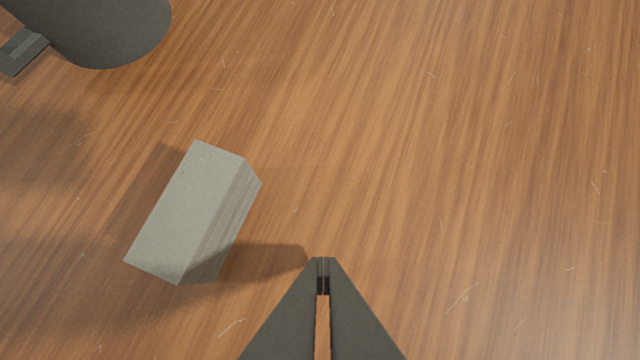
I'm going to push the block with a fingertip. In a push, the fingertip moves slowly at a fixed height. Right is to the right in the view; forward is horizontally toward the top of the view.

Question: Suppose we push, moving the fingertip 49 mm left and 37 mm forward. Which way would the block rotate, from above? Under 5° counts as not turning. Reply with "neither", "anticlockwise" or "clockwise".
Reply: anticlockwise

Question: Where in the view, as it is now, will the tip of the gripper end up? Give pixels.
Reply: (223, 187)

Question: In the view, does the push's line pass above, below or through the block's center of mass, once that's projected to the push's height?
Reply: Above it

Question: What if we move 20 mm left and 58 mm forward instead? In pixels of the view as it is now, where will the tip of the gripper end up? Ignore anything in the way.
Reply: (283, 148)
